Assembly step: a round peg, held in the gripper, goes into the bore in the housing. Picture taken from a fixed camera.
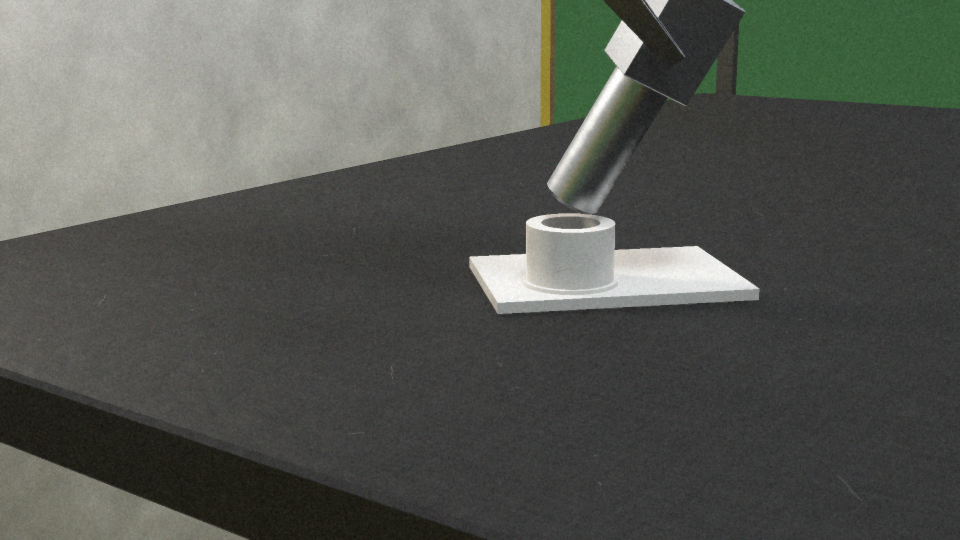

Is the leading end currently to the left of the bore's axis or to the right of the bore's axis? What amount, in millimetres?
0.3 mm left
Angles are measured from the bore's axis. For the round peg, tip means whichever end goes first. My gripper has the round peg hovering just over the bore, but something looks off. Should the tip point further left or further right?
Further right.
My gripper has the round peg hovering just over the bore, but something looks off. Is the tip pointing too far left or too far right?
Too far left.
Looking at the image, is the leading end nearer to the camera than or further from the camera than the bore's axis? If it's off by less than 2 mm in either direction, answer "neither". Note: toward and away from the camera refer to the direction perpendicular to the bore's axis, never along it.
further
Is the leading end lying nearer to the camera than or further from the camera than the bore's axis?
further
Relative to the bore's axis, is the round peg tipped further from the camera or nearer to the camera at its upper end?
nearer
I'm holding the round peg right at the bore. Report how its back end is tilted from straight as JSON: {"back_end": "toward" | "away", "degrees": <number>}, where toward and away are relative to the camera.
{"back_end": "toward", "degrees": 7}
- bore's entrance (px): [570, 222]
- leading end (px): [570, 200]
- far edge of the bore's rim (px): [570, 216]
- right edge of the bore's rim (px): [600, 222]
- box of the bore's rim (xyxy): [541, 216, 600, 229]
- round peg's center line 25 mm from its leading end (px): [600, 151]
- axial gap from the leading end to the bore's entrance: 7.7 mm
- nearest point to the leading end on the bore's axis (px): [570, 204]
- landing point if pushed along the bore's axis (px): [569, 218]
